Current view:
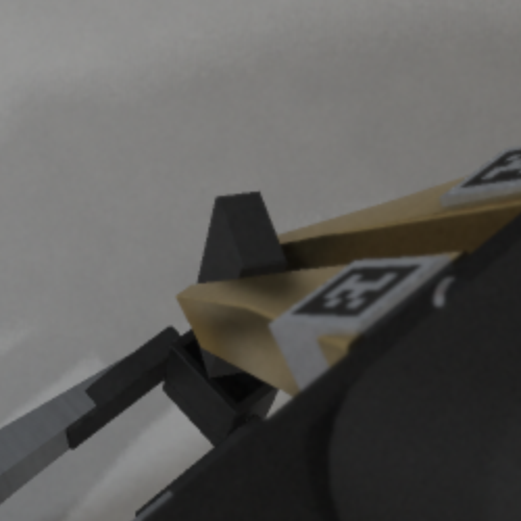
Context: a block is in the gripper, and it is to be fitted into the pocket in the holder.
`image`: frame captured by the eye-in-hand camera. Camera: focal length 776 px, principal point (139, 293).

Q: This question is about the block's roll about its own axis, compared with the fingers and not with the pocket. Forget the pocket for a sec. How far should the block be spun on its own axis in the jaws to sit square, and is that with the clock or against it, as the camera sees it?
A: 27 degrees against the clock
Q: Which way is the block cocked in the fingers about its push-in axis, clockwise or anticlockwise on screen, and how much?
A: clockwise, 27°
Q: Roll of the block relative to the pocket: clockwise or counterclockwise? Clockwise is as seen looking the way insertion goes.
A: clockwise
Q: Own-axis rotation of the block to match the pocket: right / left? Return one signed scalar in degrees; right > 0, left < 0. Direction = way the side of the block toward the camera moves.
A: +27
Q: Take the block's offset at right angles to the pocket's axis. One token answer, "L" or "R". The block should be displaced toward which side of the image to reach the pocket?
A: R
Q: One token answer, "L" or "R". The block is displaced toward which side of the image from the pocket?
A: L
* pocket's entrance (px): (226, 361)
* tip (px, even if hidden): (217, 343)
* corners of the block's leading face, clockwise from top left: (192, 316), (224, 311), (243, 371), (210, 376)
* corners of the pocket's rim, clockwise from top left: (183, 345), (216, 322), (271, 376), (238, 402)
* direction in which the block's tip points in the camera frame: [-0.06, 0.55, 0.83]
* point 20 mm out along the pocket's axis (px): (241, 316)
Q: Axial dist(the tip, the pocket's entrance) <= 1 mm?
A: no
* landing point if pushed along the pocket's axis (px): (212, 359)
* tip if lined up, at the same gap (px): (232, 344)
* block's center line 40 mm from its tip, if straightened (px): (248, 235)
